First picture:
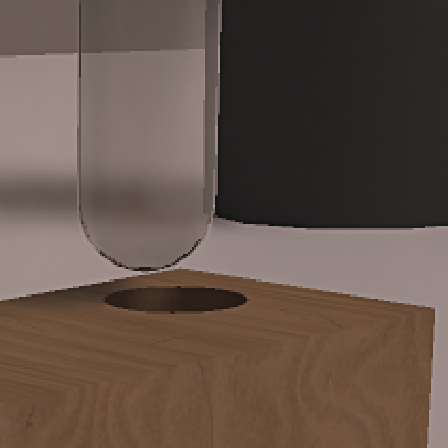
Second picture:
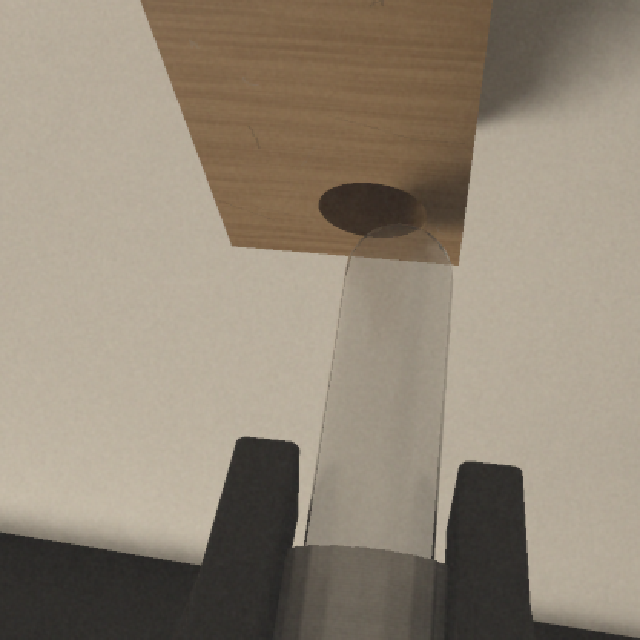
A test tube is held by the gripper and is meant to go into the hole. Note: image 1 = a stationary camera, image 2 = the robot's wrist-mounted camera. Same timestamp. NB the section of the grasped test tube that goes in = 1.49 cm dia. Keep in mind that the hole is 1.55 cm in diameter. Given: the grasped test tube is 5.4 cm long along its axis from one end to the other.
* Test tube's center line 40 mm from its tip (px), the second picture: (370, 537)
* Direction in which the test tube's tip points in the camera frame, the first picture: [0.03, 0.95, 0.32]
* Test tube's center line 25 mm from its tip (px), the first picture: (148, 32)
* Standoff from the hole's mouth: 2.7 mm
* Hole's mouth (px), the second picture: (372, 211)
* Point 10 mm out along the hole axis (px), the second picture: (363, 275)
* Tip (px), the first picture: (145, 269)
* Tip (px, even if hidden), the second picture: (403, 231)
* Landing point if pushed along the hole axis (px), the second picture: (405, 215)
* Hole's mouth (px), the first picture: (175, 299)
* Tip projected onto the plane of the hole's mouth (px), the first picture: (144, 293)

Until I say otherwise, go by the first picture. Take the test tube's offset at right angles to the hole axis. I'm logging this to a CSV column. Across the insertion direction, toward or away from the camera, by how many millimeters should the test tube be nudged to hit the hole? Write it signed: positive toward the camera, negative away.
3.4

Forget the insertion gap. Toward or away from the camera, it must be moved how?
Toward the camera

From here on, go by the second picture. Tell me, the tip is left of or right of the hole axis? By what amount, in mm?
Right, 4.8 mm

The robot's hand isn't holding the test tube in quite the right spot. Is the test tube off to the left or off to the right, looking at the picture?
It's off to the right.
